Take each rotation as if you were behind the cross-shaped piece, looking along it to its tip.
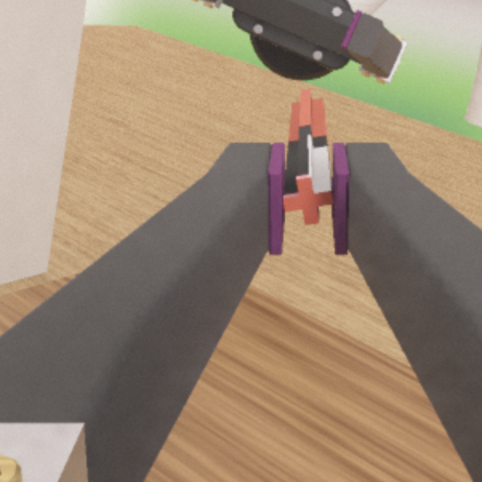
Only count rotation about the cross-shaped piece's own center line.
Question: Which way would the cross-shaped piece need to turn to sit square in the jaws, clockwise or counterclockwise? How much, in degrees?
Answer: clockwise, 10°
